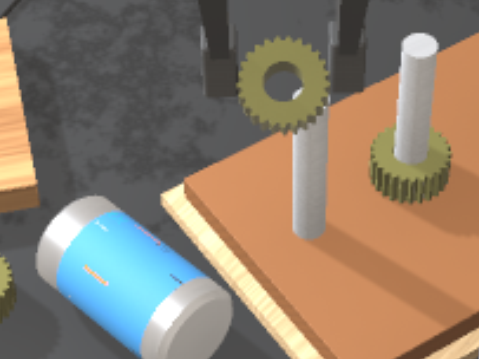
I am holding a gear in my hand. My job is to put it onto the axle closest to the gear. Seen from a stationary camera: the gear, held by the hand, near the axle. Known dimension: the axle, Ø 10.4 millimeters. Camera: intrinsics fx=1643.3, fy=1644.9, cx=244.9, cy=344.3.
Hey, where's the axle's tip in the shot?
(310, 99)
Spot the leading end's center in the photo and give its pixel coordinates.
(284, 91)
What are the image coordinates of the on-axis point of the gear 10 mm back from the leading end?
(283, 82)
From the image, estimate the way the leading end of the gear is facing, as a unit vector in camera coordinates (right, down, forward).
[0.05, 0.08, 1.00]
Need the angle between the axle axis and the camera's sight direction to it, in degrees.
45
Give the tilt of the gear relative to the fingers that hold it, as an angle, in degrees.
32
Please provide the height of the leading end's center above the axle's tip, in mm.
6.9
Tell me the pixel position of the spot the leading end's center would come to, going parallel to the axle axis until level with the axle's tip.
(284, 108)
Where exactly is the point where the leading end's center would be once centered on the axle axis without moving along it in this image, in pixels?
(311, 81)
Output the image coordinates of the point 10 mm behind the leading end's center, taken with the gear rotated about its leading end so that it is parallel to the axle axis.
(284, 65)
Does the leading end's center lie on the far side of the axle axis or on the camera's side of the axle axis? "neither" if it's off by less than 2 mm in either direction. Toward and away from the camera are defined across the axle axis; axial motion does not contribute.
Camera's side
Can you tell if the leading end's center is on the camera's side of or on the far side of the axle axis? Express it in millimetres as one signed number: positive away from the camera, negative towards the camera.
-3.7
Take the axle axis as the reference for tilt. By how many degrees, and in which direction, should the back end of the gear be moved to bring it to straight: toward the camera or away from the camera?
32°, away from the camera
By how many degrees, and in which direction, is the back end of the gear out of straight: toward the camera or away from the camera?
32°, toward the camera
